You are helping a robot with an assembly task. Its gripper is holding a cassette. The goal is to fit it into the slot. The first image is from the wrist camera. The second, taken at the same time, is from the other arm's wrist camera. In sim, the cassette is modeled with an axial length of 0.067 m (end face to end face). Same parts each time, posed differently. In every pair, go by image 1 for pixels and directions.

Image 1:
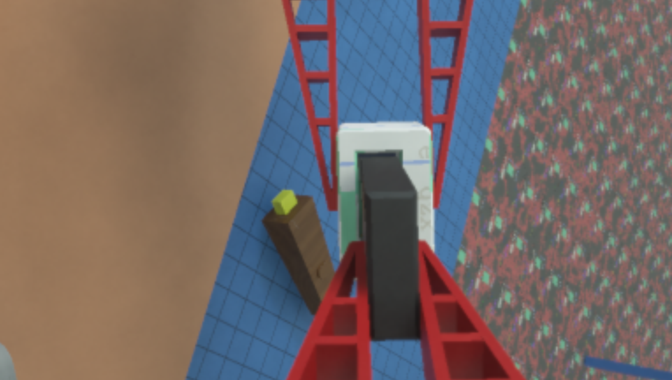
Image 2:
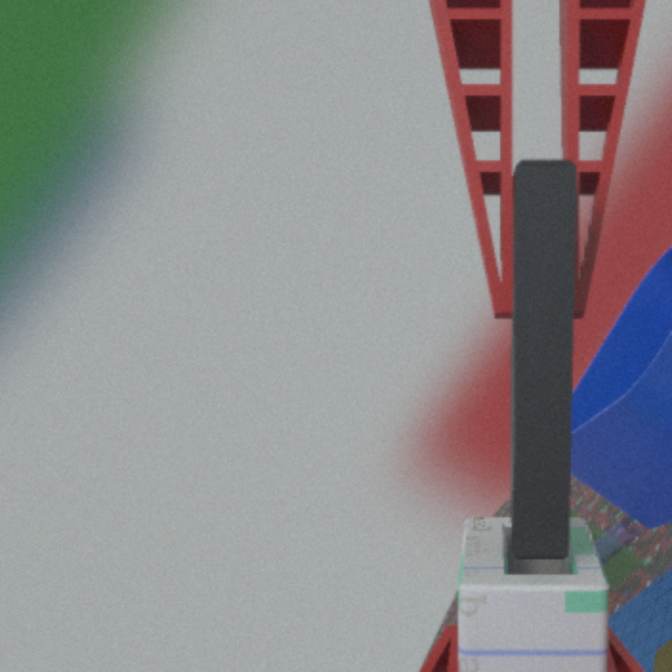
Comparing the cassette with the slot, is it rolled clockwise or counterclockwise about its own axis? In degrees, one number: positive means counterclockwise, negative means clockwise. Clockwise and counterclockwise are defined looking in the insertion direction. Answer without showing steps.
0
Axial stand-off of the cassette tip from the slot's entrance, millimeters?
1.8 mm

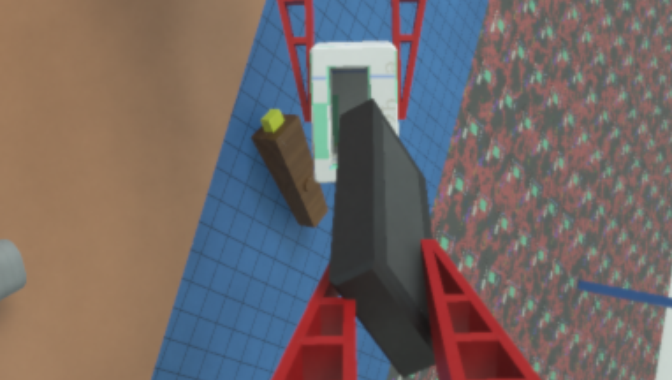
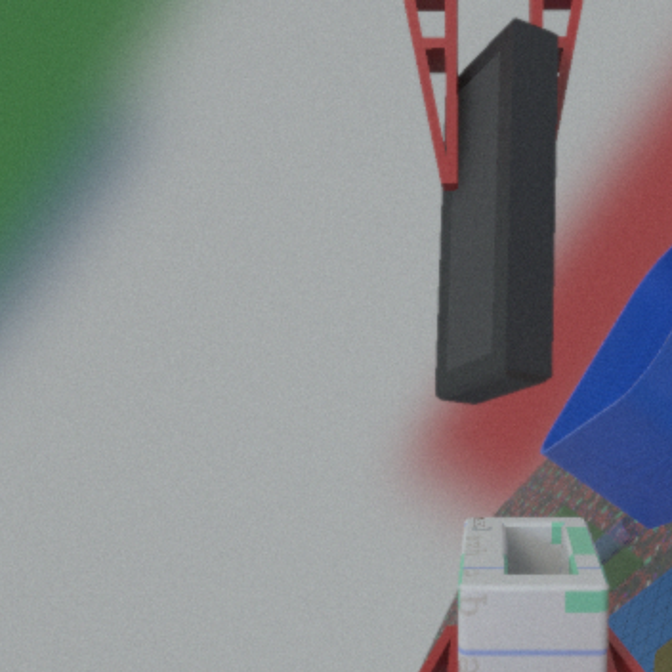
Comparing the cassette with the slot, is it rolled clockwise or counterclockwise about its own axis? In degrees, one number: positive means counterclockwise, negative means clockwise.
29
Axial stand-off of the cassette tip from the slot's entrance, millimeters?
29.2 mm

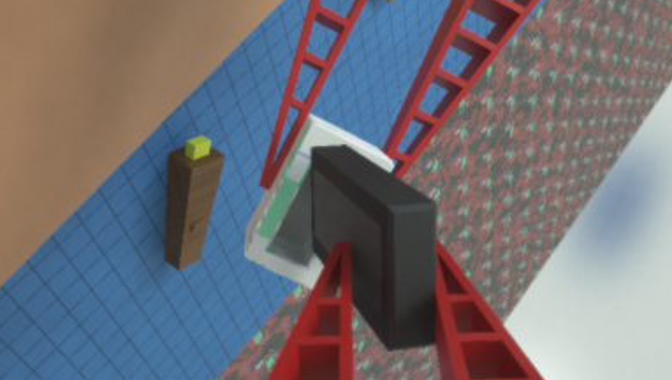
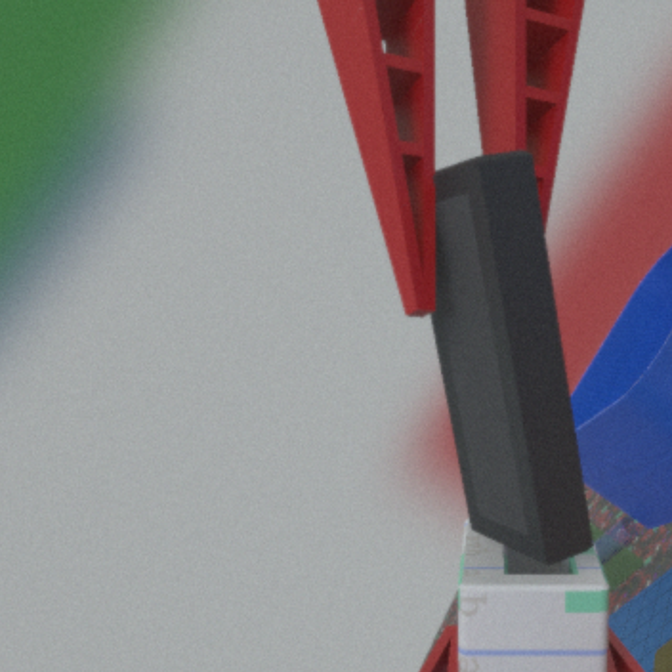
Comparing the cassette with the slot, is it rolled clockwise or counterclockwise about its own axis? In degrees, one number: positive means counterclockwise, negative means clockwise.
29
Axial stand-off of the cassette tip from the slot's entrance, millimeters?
2.5 mm

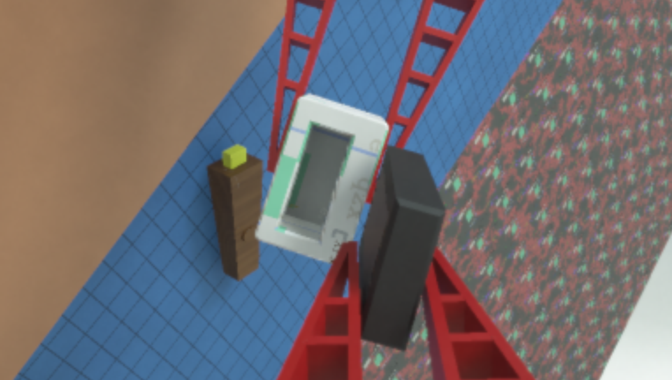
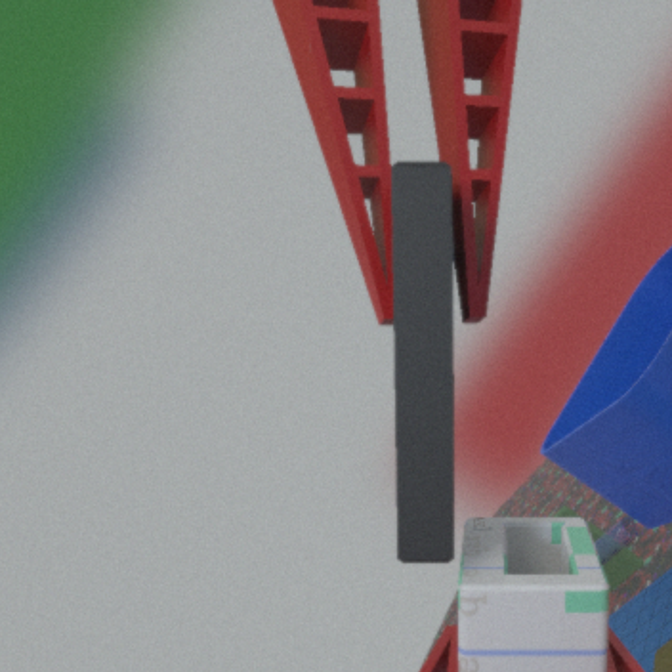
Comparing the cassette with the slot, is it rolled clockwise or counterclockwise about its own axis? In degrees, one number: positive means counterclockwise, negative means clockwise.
2
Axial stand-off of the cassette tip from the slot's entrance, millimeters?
1.1 mm

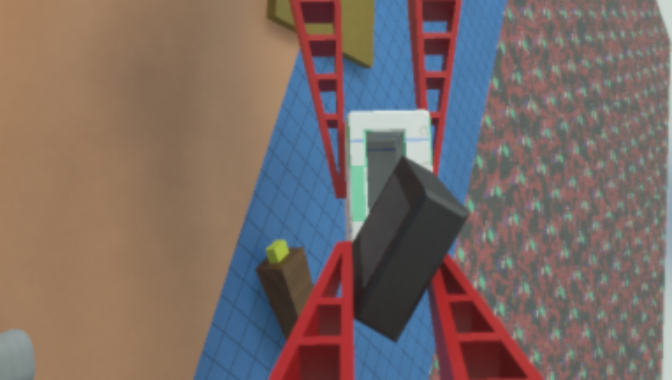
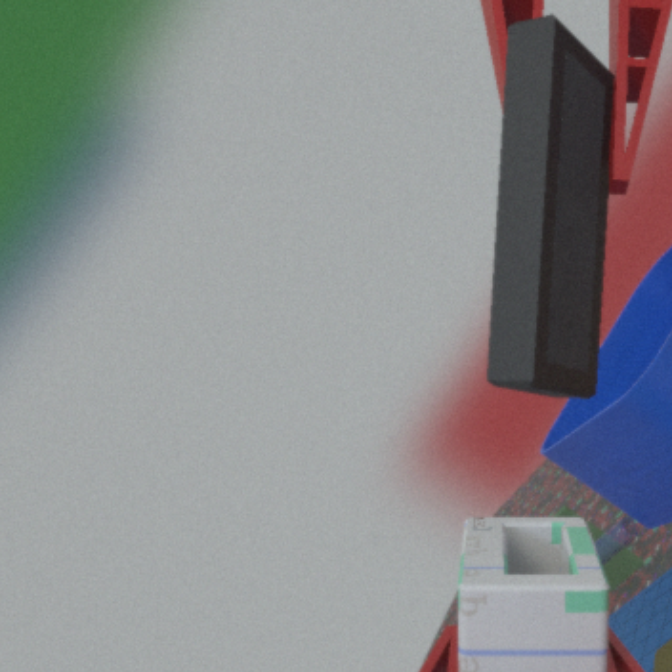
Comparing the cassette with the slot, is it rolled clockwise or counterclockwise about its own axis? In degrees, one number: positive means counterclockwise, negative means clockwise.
-31
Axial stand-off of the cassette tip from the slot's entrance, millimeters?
28.0 mm

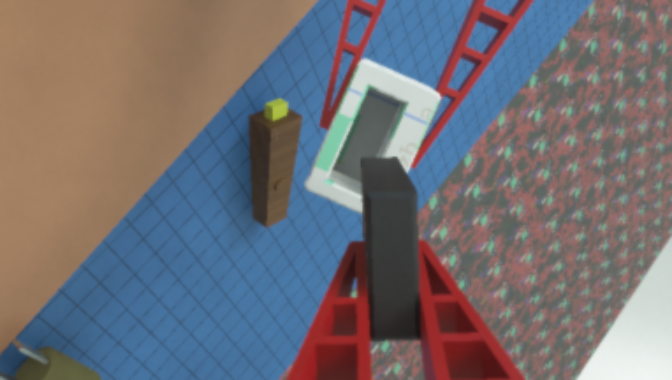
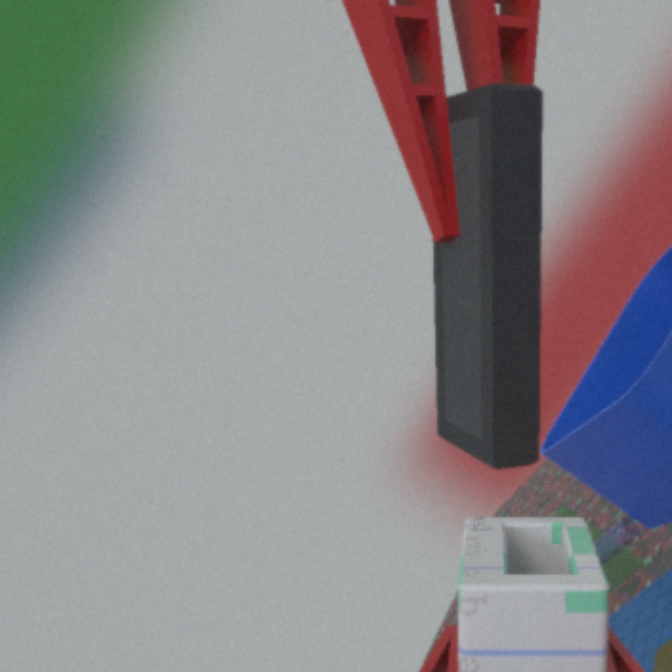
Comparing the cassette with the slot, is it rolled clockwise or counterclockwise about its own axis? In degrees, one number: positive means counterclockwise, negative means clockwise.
25
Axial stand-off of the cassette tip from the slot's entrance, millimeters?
15.7 mm
